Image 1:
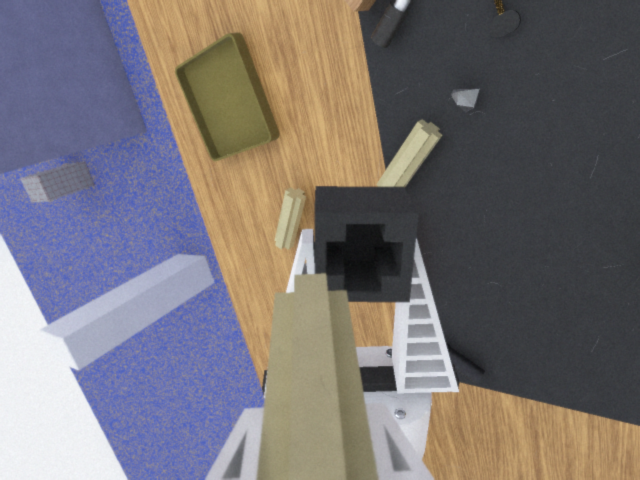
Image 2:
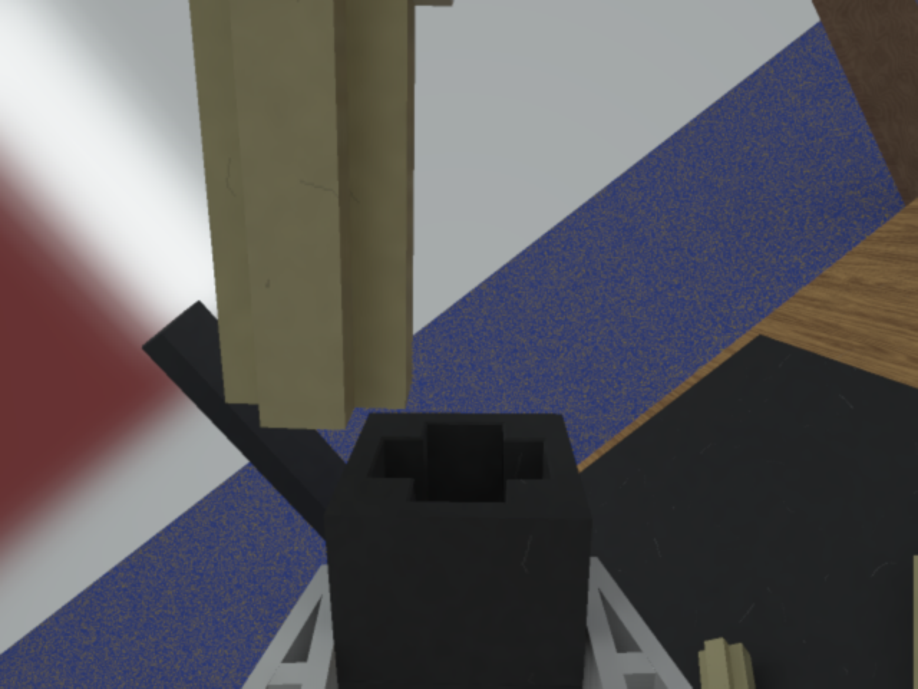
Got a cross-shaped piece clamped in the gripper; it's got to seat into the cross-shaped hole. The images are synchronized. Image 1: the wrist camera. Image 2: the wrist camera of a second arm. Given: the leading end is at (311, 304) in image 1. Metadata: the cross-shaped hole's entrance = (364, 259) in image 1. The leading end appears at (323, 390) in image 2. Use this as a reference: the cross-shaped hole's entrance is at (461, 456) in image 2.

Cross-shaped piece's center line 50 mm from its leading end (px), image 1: (315, 441)
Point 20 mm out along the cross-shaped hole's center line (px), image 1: (370, 290)
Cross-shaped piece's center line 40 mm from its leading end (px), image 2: (310, 43)
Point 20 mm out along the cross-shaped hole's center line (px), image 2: (460, 321)
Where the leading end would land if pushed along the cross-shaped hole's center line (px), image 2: (330, 485)
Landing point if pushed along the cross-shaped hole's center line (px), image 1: (311, 283)

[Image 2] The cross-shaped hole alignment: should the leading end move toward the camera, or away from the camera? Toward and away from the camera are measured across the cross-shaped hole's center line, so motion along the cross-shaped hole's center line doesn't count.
Away

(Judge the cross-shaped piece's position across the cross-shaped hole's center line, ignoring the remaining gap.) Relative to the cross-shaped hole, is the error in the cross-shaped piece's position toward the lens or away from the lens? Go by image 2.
Toward the lens

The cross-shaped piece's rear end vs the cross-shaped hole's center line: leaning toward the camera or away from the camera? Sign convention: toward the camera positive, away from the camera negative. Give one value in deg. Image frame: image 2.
2

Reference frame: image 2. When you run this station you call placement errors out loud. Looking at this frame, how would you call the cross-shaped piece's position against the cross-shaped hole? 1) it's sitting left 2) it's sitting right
1

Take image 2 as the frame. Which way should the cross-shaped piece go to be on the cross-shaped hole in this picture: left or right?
right

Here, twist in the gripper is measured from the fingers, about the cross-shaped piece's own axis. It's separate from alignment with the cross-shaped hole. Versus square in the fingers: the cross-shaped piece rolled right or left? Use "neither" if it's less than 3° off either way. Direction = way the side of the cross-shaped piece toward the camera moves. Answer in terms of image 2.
neither

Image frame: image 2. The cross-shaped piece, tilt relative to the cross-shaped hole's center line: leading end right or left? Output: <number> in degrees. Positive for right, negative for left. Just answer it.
-2

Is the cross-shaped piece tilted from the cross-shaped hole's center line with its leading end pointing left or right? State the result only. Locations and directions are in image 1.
Left
